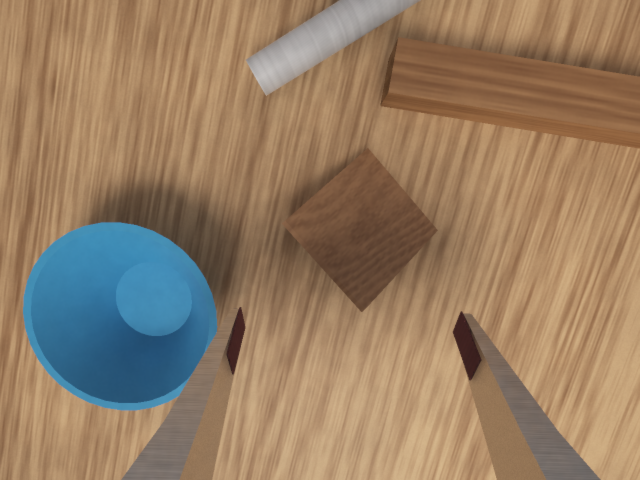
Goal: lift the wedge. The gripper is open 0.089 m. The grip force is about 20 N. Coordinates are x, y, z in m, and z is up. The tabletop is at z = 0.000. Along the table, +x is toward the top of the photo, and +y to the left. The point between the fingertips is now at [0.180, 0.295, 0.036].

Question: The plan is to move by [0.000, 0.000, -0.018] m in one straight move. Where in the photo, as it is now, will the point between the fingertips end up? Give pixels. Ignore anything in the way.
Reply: [346, 305]

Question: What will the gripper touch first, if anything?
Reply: Nothing

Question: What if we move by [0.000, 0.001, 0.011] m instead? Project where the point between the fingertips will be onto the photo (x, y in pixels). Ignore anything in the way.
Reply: [349, 329]

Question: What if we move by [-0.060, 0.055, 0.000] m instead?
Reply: [224, 448]
